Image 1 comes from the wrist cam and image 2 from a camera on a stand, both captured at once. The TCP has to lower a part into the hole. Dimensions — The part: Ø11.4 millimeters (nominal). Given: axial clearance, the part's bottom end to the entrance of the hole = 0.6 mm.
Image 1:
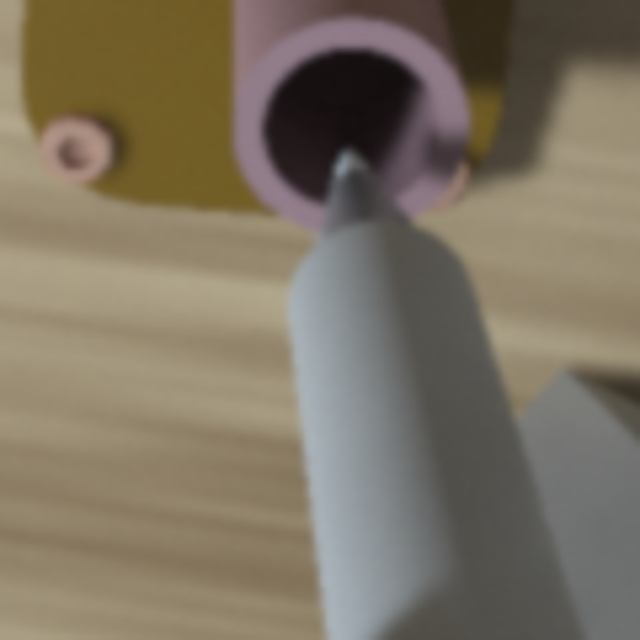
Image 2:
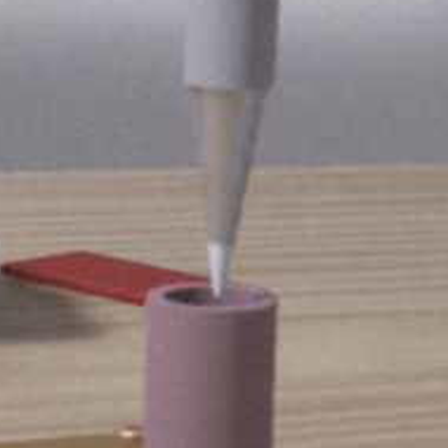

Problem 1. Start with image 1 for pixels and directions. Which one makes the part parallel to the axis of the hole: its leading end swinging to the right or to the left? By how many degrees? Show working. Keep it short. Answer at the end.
Leading end at (349, 159)
50 mm back along its center line: (420, 485)
If it were straight, that would be at (387, 499)
The difference has a component of 33.7 px to the right
At about 19.39 px/mm, that's 33.7 / 19.39 = 1.7 mm
Its rear end leans asin(1.7 / 50) = 2° that way, so its leading end points to the left
=> Right, 2 degrees
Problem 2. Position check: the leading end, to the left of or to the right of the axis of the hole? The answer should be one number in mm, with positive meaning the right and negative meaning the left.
-0.3
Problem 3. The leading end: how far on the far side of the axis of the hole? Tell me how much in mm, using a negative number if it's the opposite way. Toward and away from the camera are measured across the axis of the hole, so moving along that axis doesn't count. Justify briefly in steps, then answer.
Image 1: leading end at (349, 159), hole at (350, 129)
Image 2: leading end at (219, 294), hole at (212, 296)
Let g be the gap along the axis, d the offset away from image 1's camera, and s the offset to the right in image 1
s ≈ -0.3 mm
In image 1 it looks 2.1 mm out along the axis: 0.35 g + 0.94 d = 2.1
In image 2 it looks 0.2 mm out along the axis: 0.98 g - 0.17 d + 0.12 s = 0.2
Solving: g = 0.6 mm, d = 2.0 mm
=> 2.0
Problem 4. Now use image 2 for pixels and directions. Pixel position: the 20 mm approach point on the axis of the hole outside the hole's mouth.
(216, 141)
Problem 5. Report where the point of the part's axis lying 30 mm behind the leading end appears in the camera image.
(230, 57)
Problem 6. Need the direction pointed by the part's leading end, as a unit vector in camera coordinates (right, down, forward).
[-0.05, 0.98, 0.19]
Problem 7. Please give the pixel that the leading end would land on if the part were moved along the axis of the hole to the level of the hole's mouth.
(219, 299)
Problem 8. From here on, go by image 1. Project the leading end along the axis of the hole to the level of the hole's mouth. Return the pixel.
(349, 155)
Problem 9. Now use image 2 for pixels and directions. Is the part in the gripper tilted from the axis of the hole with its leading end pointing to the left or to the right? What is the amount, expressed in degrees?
Left, 1 degree
